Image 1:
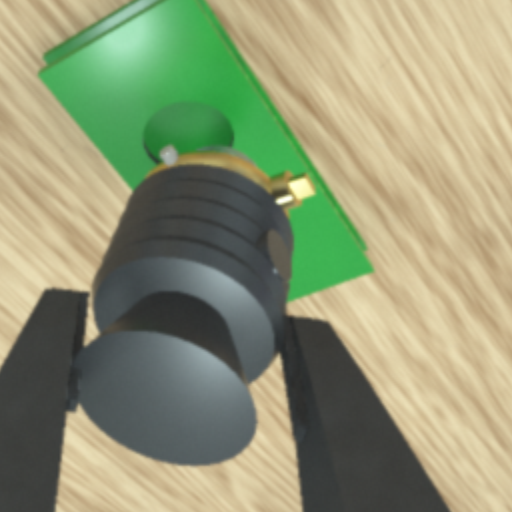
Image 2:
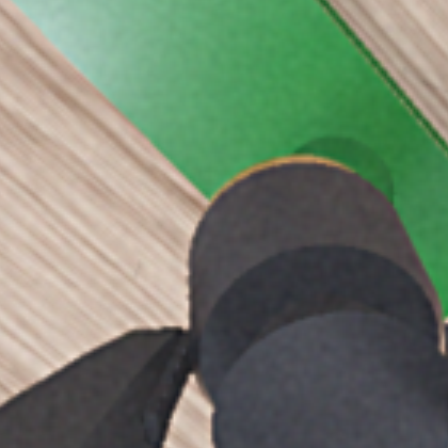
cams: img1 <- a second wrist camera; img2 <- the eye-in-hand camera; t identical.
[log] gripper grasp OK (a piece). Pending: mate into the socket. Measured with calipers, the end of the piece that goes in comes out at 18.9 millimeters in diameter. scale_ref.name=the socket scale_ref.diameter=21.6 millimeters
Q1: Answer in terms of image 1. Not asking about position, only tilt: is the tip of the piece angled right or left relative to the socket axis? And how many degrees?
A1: 12° right
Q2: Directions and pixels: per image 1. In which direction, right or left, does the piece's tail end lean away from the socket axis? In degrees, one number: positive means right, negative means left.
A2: -12
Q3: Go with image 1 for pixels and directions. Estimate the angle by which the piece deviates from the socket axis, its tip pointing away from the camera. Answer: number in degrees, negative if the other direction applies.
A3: 5
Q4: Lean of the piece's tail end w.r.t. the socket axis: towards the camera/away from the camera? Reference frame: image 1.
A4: towards
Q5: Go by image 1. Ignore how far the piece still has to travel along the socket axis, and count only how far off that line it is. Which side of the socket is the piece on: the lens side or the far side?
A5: the far side
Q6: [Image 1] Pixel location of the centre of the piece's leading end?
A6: (220, 180)
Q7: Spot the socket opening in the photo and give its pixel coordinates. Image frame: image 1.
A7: (187, 139)
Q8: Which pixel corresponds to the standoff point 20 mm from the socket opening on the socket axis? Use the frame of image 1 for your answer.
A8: (190, 193)
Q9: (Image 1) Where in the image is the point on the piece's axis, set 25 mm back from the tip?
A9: (201, 251)
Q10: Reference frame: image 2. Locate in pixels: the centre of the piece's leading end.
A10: (289, 216)
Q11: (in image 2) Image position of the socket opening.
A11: (336, 192)
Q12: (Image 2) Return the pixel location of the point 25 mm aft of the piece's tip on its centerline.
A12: (304, 281)
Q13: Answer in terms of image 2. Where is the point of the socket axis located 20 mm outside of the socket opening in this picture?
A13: (326, 232)
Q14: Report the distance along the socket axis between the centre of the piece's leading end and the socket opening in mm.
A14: 13.6 mm
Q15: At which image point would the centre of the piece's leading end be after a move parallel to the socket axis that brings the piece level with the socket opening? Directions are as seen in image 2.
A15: (298, 190)
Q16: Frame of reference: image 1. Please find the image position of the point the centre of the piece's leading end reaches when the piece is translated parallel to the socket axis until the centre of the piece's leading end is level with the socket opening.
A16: (216, 143)
